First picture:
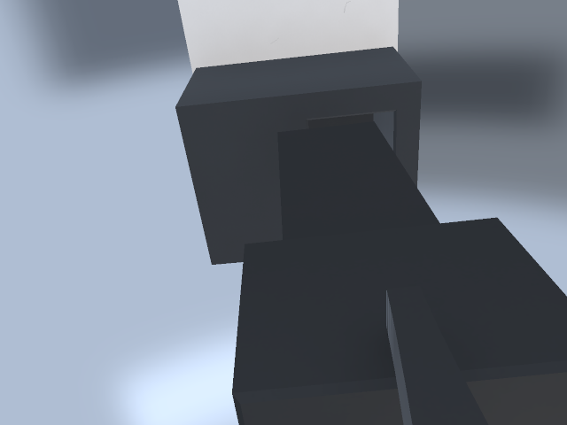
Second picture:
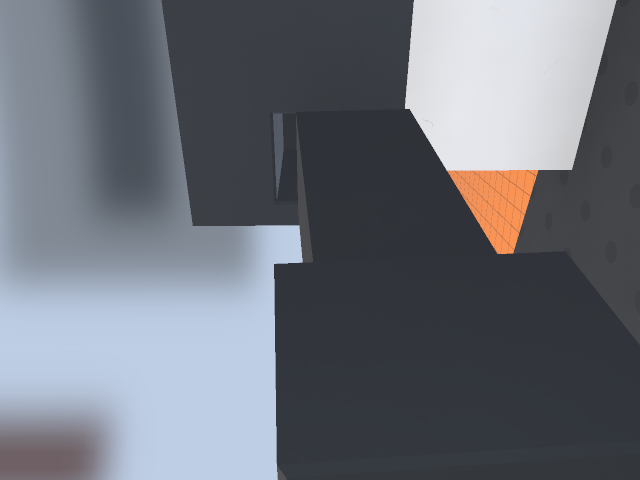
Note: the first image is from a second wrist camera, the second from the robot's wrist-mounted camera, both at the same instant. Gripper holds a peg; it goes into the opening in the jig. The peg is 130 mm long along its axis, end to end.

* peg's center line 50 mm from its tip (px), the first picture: (346, 234)
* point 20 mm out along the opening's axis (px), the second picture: (322, 182)
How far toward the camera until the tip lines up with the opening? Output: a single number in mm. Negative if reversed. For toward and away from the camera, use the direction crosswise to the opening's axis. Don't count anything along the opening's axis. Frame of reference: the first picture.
-11.3
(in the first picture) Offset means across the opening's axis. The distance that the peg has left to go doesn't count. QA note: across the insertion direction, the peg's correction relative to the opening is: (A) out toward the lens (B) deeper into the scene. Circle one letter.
B
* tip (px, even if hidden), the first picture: (328, 170)
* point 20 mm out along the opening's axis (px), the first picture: (358, 176)
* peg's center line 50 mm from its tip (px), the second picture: (374, 244)
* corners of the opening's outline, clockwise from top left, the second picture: (272, 114), (371, 114), (367, 201), (276, 202)
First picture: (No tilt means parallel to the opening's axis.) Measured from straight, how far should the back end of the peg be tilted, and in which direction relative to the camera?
4°, away from the camera
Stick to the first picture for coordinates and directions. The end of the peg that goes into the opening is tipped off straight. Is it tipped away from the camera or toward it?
away
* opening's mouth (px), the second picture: (322, 160)
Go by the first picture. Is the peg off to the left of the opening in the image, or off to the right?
It's off to the left.
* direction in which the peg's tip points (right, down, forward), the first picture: [-0.03, -0.46, 0.89]
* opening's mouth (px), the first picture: (352, 155)
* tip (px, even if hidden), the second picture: (350, 161)
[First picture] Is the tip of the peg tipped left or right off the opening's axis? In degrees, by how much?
left, 2°
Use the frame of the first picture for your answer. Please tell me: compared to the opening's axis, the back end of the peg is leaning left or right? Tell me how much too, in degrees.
right, 2°
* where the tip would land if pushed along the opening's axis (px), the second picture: (346, 129)
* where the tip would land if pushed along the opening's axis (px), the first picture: (322, 139)
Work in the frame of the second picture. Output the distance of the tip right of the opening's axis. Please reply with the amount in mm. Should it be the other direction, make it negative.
10.3
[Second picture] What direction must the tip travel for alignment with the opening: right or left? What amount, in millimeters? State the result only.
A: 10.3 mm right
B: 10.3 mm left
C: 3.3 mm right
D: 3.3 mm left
B
